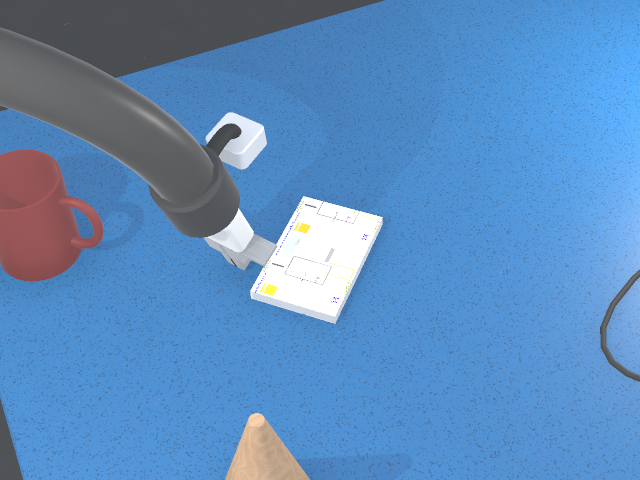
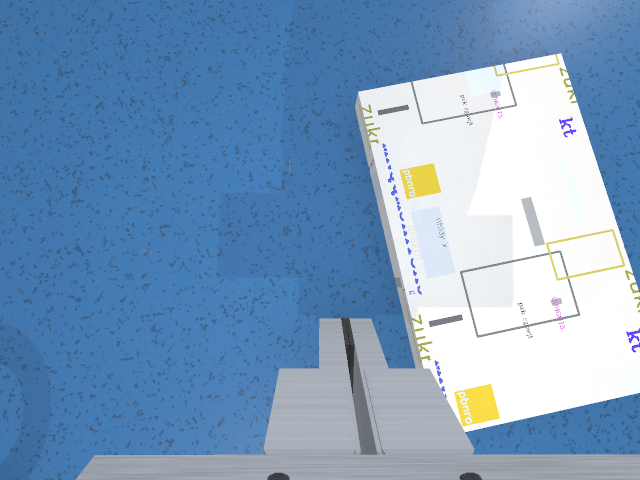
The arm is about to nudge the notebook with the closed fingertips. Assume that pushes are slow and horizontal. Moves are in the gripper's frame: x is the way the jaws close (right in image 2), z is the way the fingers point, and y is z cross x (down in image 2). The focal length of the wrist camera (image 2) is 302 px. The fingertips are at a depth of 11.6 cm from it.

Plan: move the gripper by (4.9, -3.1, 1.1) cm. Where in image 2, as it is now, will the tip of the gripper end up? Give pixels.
(467, 255)

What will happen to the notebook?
It slides along with almost no turn.
